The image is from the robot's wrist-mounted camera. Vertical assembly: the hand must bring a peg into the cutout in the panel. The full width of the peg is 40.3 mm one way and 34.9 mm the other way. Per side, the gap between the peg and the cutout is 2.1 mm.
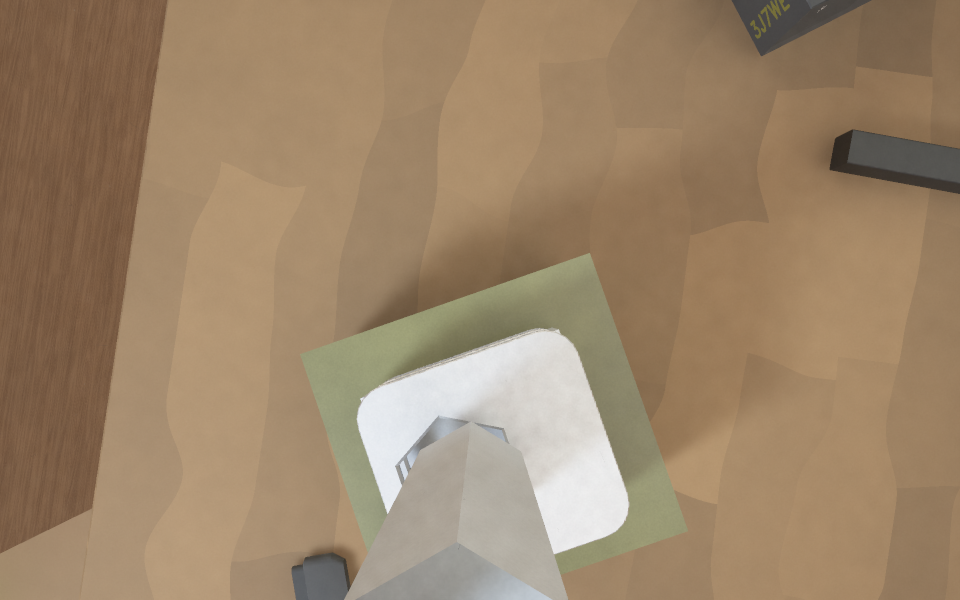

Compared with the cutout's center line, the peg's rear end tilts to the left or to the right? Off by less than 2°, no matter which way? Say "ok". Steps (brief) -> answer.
Tip at [470, 480]
50 mm back along its center line: [466, 523]
If it were straight, that would be at [463, 528]
The difference has a component of 3.2 px to the right
At about 3.73 px/mm, that's 3.2 / 3.73 = 0.9 mm
Its rear end leans asin(0.9 / 50) = 1° that way, so its tip points to the left
=> ok

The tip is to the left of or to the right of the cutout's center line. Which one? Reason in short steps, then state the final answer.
Tip at [470, 480], cutout at [460, 478]
Gap along the axis ≈ 7.3 mm
Pushed straight in, it lands at [471, 474]
Its miss has a component of 10.8 px to the right
Scale that way ≈ 2.81 px/mm
Offset = 10.8 / 2.81 = 3.8 mm
=> right

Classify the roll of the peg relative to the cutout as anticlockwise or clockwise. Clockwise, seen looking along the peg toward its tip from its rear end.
clockwise

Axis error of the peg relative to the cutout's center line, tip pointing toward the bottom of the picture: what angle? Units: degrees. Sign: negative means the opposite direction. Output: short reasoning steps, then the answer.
Tip at [470, 480]
50 mm back along its center line: [466, 523]
If it were straight, that would be at [463, 528]
The difference has a component of 4.8 px toward the top of the picture
At about 3.75 px/mm, that's 4.8 / 3.75 = 1.3 mm
Its rear end leans asin(1.3 / 50) = 1° that way, so its tip points toward the bottom of the picture
=> +1

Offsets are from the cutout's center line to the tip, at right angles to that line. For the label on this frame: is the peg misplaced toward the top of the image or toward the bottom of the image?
Top

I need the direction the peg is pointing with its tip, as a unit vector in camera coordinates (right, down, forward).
[0.00, 0.04, 1.00]

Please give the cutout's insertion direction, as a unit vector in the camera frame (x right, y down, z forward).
[0.02, 0.02, 1.00]

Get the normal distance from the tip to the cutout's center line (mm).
4.1
